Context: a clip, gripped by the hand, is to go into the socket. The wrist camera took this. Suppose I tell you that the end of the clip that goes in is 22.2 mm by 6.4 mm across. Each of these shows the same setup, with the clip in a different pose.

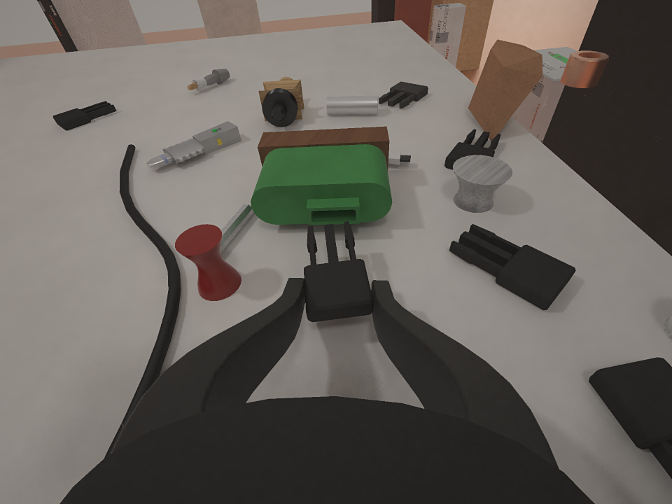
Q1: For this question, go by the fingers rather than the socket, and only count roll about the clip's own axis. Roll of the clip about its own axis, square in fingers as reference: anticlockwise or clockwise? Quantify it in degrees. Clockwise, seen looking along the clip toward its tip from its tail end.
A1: anticlockwise, 5 deg
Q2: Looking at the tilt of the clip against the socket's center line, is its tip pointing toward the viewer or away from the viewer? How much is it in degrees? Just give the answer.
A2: away, 1 deg
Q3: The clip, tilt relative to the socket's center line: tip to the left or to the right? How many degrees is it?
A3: left, 8 deg
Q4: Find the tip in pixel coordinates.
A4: (328, 228)

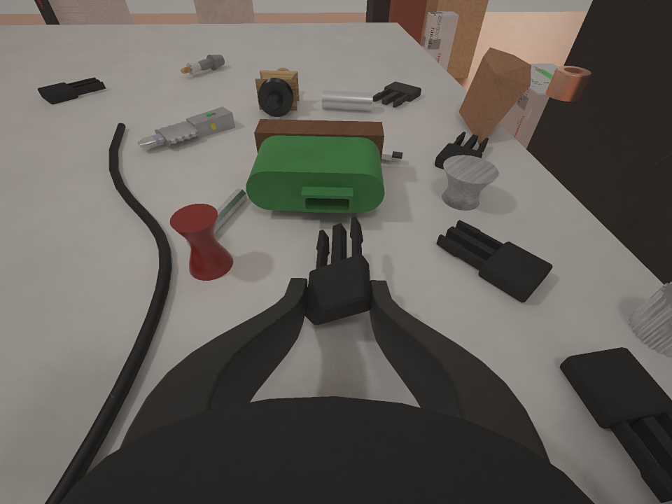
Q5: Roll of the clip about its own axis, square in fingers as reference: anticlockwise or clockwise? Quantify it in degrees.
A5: anticlockwise, 29 deg
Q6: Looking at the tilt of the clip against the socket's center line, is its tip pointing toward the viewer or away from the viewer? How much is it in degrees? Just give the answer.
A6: 0 deg
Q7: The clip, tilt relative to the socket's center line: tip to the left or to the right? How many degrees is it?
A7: 0 deg
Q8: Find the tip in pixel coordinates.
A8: (339, 228)

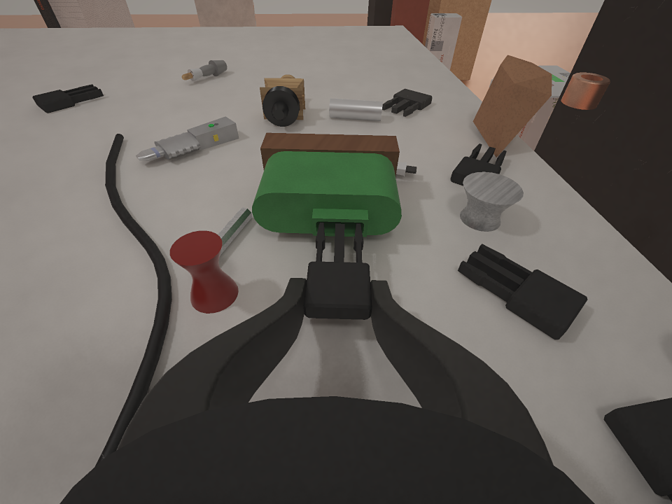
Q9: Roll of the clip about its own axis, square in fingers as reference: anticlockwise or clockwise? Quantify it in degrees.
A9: 0 deg
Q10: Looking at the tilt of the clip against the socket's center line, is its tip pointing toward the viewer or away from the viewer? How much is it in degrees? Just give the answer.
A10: 0 deg
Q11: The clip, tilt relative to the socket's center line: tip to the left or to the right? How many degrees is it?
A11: 0 deg
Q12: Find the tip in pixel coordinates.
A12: (339, 228)

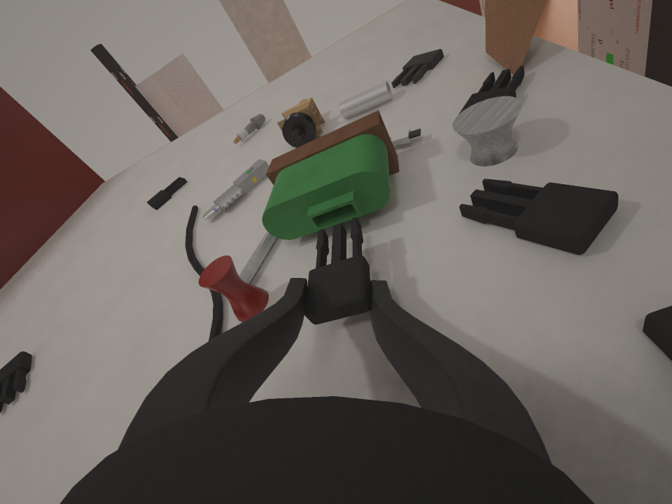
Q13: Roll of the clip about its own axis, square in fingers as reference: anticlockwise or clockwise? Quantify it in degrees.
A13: anticlockwise, 26 deg
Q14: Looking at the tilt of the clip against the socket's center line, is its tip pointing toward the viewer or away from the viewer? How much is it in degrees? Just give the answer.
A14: 0 deg
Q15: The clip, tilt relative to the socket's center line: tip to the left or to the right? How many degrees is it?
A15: left, 3 deg
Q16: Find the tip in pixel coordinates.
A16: (339, 228)

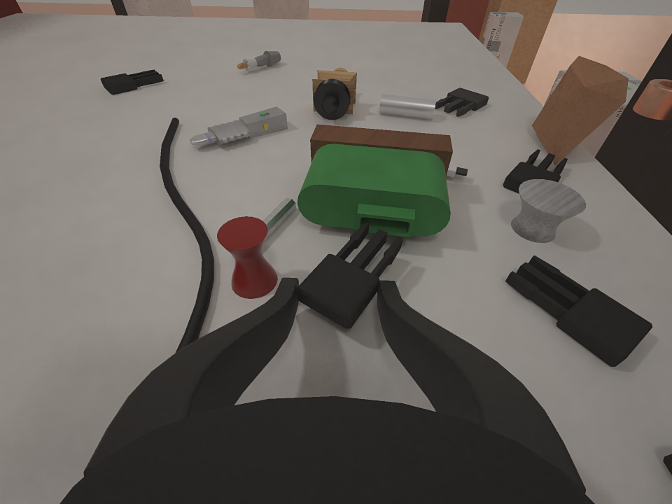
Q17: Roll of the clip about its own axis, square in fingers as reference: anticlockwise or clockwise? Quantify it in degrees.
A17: anticlockwise, 1 deg
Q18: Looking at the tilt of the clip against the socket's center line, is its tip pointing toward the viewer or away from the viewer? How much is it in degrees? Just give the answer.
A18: toward, 1 deg
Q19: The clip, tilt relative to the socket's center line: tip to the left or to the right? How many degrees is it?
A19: right, 25 deg
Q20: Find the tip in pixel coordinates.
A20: (383, 235)

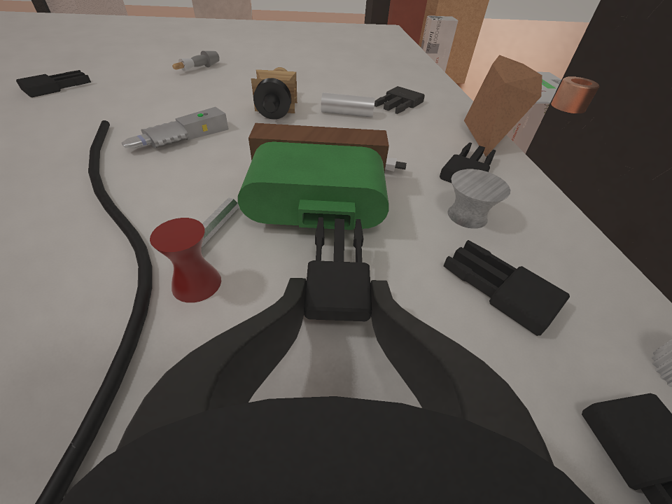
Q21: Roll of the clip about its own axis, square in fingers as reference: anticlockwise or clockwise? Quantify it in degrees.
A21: clockwise, 2 deg
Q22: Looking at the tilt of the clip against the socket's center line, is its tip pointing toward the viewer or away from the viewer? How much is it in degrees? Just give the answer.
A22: toward, 6 deg
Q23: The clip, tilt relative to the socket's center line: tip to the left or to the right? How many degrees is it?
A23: left, 1 deg
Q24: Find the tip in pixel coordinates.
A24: (339, 222)

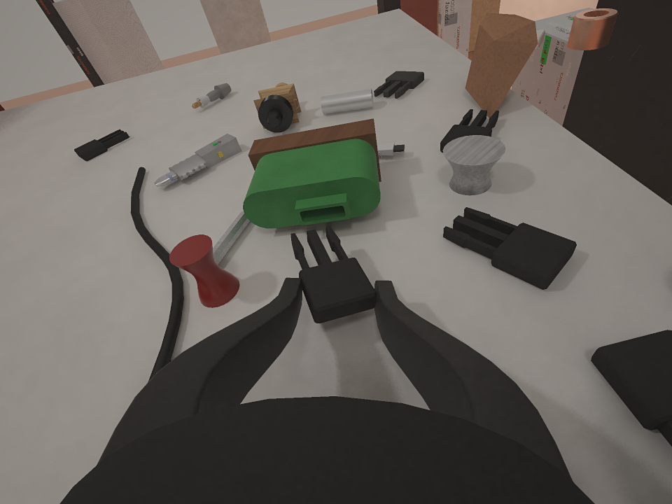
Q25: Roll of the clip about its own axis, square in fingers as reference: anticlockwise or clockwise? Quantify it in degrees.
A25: anticlockwise, 1 deg
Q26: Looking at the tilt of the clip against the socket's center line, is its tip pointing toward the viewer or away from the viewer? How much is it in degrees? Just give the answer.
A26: away, 7 deg
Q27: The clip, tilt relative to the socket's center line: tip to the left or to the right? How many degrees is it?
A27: left, 20 deg
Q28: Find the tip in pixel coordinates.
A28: (310, 234)

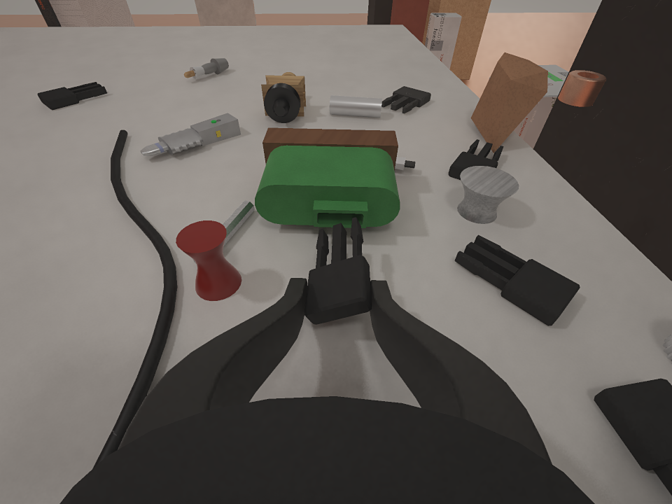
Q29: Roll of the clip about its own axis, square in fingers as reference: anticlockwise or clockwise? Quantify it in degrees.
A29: anticlockwise, 26 deg
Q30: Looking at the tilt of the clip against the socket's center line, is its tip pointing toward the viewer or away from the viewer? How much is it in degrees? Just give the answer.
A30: 0 deg
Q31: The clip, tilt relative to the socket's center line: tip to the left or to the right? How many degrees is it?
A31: 0 deg
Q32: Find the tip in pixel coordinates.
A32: (339, 228)
